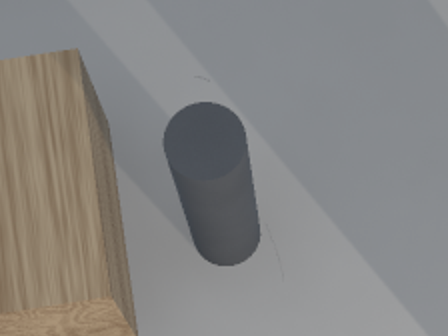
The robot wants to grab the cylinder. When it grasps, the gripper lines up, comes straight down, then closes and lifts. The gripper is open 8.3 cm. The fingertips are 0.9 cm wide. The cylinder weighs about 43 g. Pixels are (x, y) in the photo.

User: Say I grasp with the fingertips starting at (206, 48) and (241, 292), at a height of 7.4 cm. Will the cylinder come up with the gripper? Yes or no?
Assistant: Yes
